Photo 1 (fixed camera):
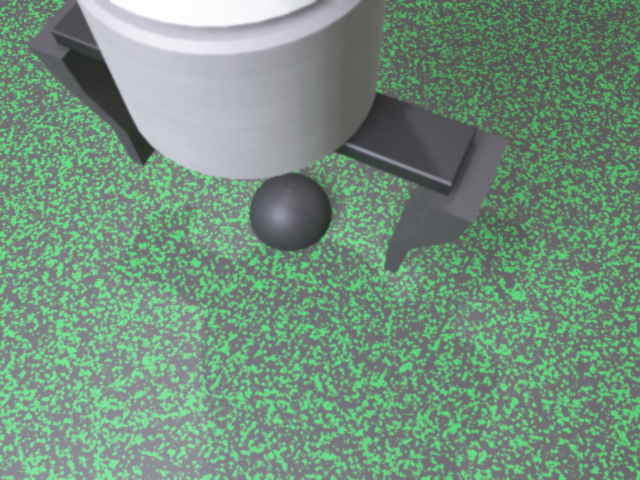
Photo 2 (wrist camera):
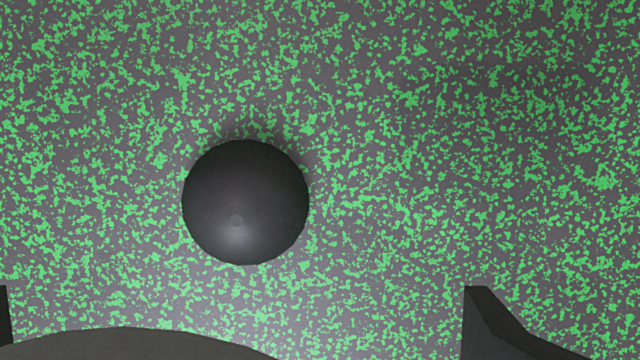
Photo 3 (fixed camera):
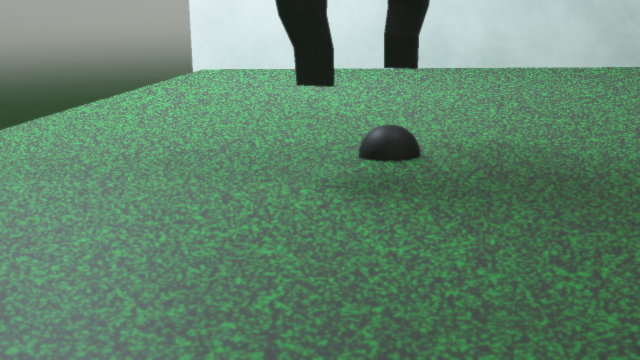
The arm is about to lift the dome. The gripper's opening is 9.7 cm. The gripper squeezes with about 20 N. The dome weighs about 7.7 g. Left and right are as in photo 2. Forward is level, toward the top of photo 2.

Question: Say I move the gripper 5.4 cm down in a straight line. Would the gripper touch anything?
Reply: Yes
